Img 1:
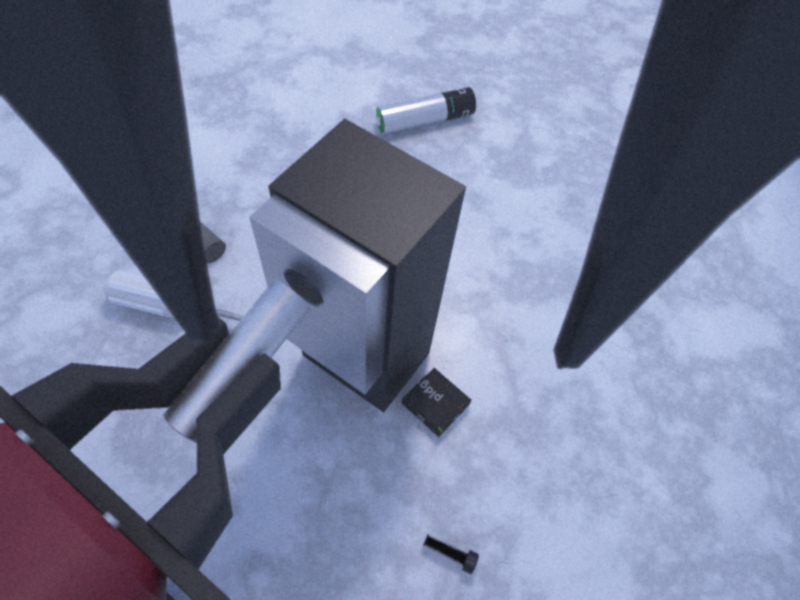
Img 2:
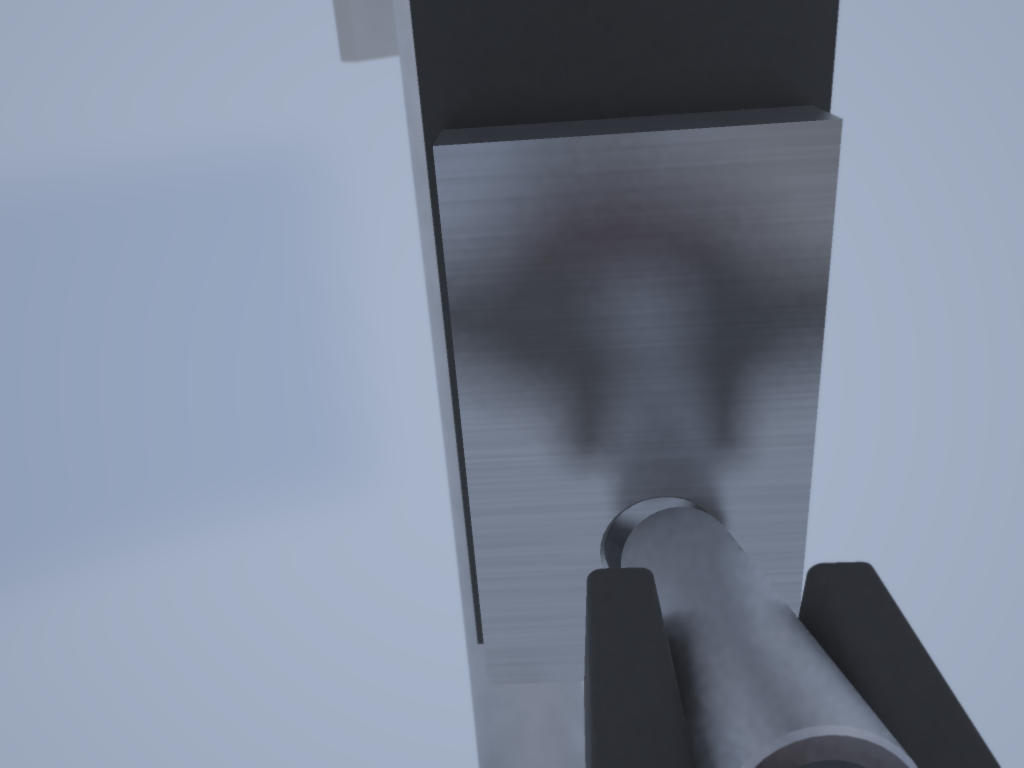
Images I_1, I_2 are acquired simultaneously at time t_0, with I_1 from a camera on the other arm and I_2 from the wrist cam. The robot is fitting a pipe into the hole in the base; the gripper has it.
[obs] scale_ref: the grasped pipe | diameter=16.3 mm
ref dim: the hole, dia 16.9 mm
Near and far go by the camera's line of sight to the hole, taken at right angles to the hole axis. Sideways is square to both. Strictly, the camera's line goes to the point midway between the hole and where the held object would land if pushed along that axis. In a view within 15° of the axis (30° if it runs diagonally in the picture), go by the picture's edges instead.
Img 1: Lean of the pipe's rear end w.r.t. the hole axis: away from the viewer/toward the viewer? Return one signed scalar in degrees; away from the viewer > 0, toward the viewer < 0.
+16
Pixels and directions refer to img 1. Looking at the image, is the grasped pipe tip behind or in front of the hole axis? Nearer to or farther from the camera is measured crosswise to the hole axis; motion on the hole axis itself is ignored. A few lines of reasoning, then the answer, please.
Img 1: leading end at [293, 293], hole at [303, 288]
Img 2: leading end at [679, 563], hole at [663, 549]
Let g be the gap along the axis, d the offset away from img 1's camera, and s the offset to the right in img 1
s ≈ -1.4 mm
In img 1 it looks 3.8 mm out along the axis: 0.93 g + 0.36 d = 3.8
In img 2 it looks 2.2 mm out along the axis: 0.59 g - 0.65 d - 0.48 s = 2.2
Solving: g = 3.7 mm, d = 1.0 mm
=> behind
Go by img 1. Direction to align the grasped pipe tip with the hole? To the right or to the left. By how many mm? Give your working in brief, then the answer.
Leading end at [293, 293], hole at [303, 288]
Gap along the axis ≈ 3.7 mm
Pushed straight in, it lands at [300, 286]
Its miss has a component of 4.0 px to the left
Scale that way ≈ 2.89 px/mm
Offset = 4.0 / 2.89 = 1.4 mm
=> right, 1.4 mm
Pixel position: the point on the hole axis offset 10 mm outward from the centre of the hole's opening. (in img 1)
[284, 307]
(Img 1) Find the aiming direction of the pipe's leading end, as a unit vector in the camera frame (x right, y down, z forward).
[0.60, -0.78, 0.17]
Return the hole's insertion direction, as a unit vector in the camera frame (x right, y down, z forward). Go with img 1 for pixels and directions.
[0.58, -0.68, 0.44]
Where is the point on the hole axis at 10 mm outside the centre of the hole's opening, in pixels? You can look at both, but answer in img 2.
[674, 594]
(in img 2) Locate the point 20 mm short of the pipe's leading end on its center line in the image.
[711, 622]
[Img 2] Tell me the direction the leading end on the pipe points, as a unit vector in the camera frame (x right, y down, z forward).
[0.00, -0.14, 0.99]
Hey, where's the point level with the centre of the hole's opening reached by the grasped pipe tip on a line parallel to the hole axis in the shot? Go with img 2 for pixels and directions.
[675, 547]
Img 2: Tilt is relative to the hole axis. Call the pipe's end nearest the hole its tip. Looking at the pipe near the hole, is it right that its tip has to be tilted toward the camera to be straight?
Yes
